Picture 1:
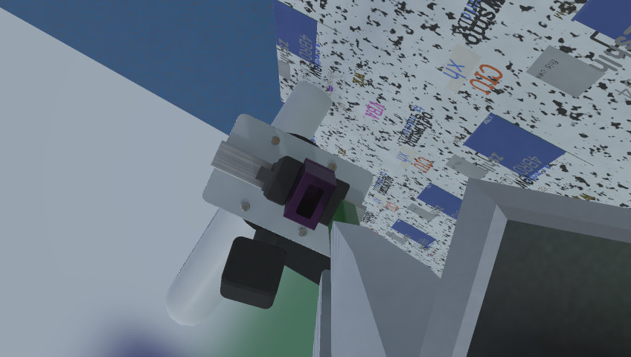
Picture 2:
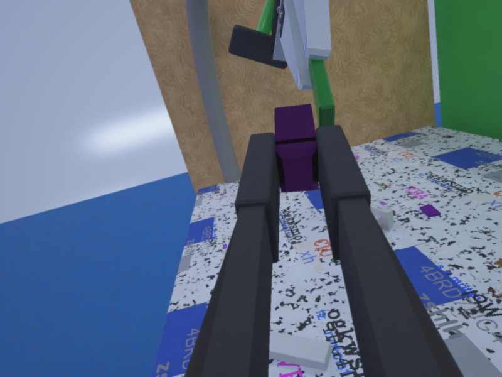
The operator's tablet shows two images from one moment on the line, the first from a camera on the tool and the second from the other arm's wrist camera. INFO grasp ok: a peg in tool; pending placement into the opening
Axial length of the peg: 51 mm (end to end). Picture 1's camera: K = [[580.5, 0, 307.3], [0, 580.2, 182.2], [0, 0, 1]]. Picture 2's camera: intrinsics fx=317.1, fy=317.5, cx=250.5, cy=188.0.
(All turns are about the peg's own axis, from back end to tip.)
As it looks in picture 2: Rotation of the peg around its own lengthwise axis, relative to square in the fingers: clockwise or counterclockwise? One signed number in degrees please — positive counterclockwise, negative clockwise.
14

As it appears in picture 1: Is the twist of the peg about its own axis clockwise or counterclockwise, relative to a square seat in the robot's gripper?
Clockwise

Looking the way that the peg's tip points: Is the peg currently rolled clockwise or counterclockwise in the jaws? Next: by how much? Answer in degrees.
14° clockwise
